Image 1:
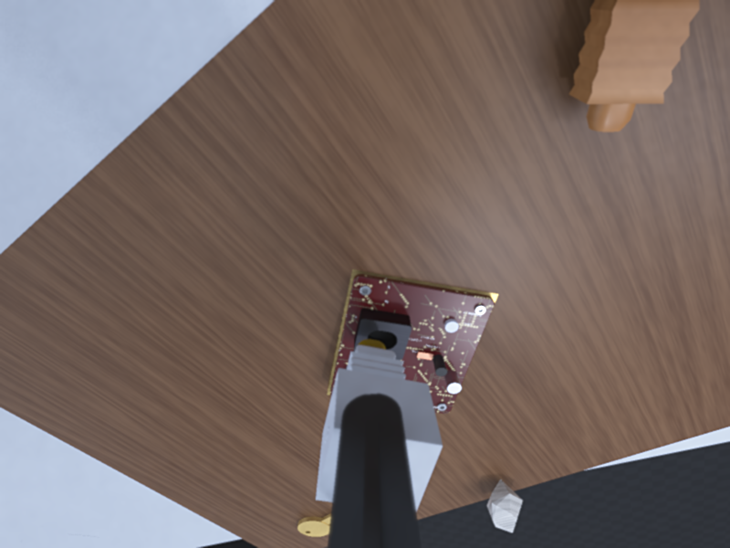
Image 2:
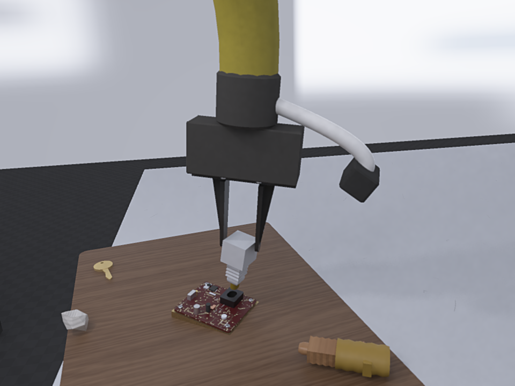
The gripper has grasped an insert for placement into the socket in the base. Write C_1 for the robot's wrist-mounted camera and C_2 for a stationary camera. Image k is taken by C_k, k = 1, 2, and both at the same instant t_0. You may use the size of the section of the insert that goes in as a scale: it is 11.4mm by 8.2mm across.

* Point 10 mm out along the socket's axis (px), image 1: [383, 356]
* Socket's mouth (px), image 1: [382, 340]
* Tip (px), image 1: [371, 348]
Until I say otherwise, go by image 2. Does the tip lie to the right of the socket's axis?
Yes
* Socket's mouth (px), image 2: [231, 294]
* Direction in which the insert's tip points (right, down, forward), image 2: [-0.14, 0.91, 0.40]
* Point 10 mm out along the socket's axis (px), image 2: [232, 286]
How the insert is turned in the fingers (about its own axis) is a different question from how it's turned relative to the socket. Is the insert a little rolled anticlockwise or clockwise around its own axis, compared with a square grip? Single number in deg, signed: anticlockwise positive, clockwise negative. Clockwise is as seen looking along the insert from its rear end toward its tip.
-18
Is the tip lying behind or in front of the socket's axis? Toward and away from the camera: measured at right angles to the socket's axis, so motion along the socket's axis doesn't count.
Behind
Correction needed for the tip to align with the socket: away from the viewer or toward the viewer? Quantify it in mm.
Toward, 4.1 mm
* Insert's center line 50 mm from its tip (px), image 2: [240, 247]
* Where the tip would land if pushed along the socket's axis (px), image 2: [234, 292]
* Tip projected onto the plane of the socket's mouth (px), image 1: [371, 338]
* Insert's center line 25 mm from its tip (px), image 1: [373, 389]
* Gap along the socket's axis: 6.4 mm
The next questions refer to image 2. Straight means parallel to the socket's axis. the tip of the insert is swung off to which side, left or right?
left
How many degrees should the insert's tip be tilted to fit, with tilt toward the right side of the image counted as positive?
5°
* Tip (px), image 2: [234, 287]
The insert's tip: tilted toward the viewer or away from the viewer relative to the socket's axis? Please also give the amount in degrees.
Away, 2°
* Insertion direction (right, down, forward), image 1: [0.00, -0.48, 0.88]
